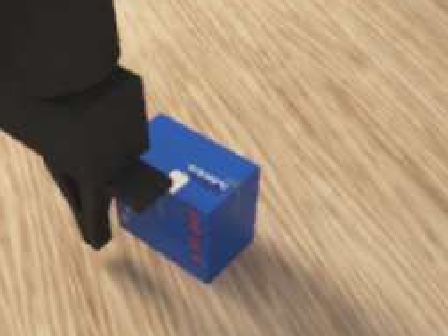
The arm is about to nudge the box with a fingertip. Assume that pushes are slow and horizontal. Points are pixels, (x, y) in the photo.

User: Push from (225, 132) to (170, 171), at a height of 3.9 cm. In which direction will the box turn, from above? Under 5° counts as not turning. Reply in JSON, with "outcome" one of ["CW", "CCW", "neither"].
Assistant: {"outcome": "CCW"}
